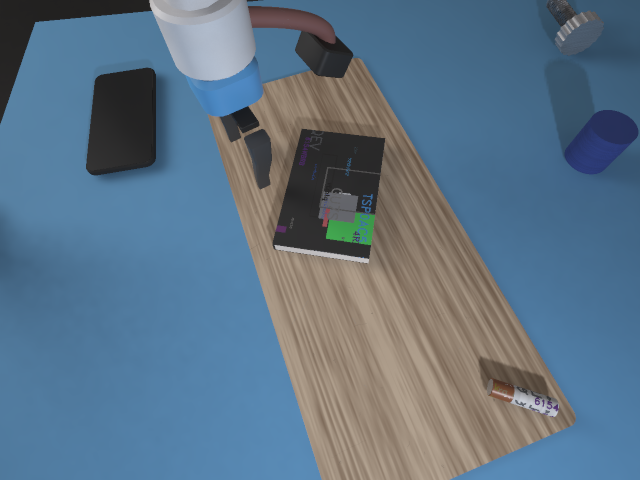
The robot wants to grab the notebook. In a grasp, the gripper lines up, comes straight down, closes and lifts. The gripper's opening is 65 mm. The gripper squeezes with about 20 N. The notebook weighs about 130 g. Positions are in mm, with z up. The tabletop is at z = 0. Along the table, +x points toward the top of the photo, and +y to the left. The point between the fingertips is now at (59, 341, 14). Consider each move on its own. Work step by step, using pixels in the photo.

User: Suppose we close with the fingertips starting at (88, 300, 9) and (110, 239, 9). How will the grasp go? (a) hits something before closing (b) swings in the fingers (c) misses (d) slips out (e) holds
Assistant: Open fingertips: (288, 141) and (343, 125)
Their height above the table: 9 mm
Way in: clear.
The fingers overlap it by 3 mm from their tips.
They meet a corner or a slope.
That's too steep for friction to hold.
Answer: d

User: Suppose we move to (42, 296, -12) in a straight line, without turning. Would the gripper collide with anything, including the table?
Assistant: Path of the gripper's tip: (249, 160) to (292, 187)
Height above the table: 14 mm to -12 mm
After 19 mm, a finger hits the notebook at (286, 190).
Answer: Yes.
